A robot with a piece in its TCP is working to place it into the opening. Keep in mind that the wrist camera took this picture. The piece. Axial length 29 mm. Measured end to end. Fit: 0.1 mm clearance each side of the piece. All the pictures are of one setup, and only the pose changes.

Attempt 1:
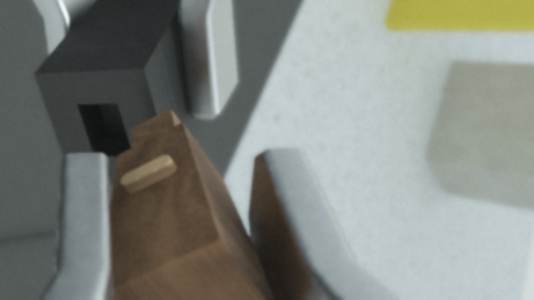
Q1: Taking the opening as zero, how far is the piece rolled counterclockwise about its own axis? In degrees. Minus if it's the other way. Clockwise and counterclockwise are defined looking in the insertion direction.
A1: 16
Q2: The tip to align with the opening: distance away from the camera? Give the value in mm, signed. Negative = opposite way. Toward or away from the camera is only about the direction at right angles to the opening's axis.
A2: 5.8
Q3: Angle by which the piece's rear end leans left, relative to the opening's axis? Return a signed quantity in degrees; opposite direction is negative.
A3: -20
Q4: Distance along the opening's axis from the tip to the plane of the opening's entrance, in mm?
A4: 1.9 mm

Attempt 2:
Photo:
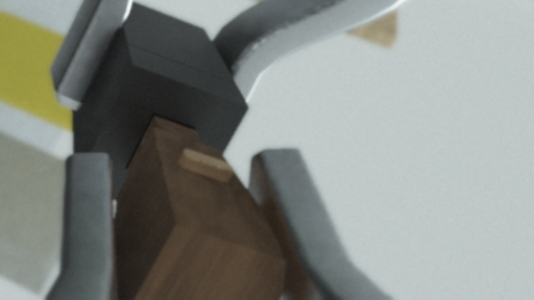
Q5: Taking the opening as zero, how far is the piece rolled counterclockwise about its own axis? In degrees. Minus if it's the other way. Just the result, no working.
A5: 0
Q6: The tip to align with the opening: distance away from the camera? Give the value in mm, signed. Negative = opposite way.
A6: 0.0
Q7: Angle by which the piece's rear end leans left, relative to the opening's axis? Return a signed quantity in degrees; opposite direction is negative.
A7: 0
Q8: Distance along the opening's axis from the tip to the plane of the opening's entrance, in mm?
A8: 0.2 mm
